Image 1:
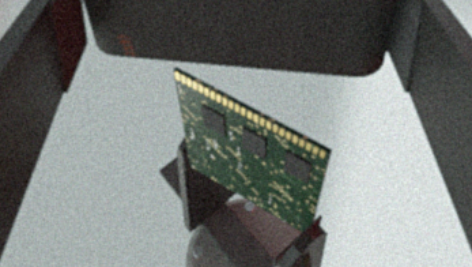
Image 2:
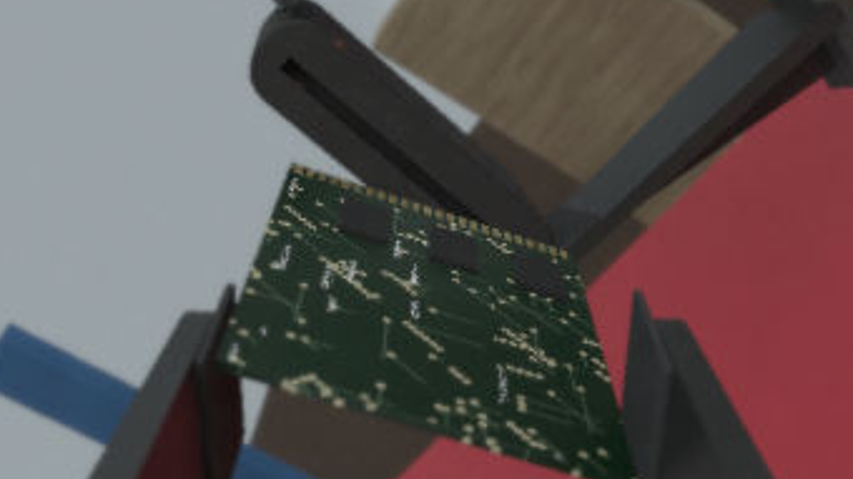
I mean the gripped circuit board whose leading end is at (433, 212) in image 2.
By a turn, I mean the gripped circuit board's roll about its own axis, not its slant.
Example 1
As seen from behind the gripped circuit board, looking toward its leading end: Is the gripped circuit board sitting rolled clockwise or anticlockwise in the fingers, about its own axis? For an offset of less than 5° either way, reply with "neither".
Clockwise

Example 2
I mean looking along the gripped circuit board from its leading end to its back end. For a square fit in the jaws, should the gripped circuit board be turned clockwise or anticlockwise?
Clockwise
